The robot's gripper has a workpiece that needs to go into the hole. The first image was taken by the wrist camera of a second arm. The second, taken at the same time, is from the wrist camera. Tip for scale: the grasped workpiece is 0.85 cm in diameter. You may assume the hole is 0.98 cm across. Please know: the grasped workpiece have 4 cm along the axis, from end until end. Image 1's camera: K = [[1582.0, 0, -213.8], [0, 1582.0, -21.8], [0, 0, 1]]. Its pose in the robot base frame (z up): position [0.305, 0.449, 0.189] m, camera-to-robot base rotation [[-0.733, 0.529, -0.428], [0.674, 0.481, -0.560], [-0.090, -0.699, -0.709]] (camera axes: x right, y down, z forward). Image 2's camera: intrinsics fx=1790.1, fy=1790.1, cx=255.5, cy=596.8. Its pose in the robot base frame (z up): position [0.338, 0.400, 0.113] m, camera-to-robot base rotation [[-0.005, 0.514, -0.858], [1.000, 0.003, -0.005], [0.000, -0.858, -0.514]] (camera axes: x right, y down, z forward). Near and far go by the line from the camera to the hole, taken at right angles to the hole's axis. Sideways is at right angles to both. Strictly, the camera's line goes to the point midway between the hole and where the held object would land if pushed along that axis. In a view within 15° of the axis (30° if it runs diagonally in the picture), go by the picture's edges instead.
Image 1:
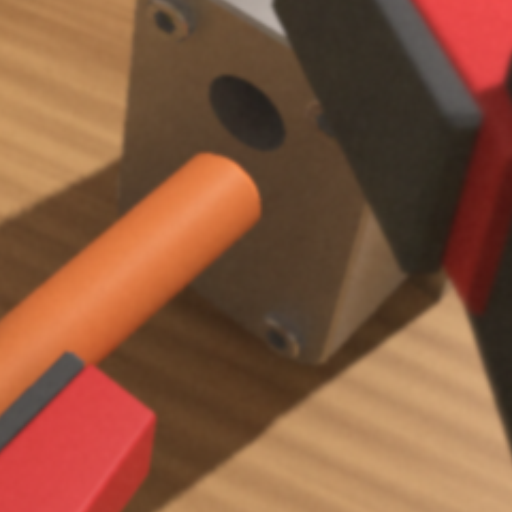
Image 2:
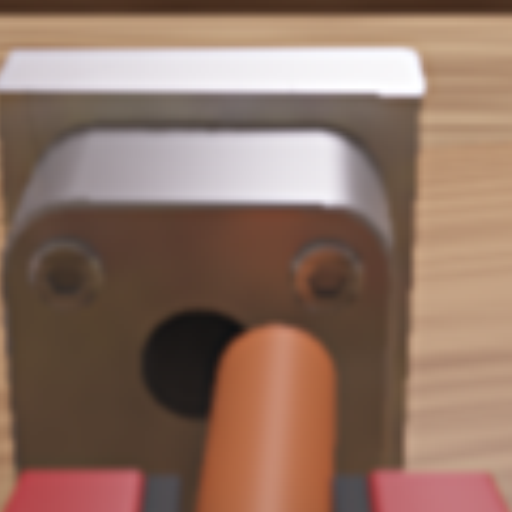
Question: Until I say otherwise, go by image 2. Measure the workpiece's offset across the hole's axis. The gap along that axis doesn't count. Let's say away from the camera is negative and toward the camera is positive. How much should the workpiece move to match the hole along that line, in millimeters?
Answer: -4.6 mm
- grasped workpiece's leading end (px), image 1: (231, 184)
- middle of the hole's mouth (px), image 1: (246, 113)
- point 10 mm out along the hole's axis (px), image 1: (186, 167)
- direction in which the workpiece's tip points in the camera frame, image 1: [0.76, -0.50, 0.41]
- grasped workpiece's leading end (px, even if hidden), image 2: (276, 376)
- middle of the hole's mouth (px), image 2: (201, 365)
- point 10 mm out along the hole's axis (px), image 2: (194, 419)
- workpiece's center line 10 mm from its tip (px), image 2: (271, 435)
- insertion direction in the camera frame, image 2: [0.02, -0.51, 0.86]
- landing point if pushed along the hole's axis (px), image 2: (278, 317)
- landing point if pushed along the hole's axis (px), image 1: (301, 119)
